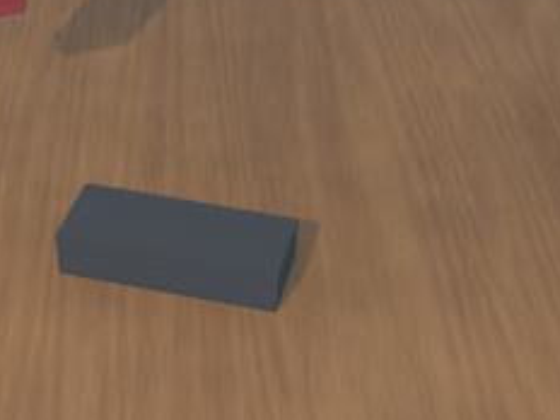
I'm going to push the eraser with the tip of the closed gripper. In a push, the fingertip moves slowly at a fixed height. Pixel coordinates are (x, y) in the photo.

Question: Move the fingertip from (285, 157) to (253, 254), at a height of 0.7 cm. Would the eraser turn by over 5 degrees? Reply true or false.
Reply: true
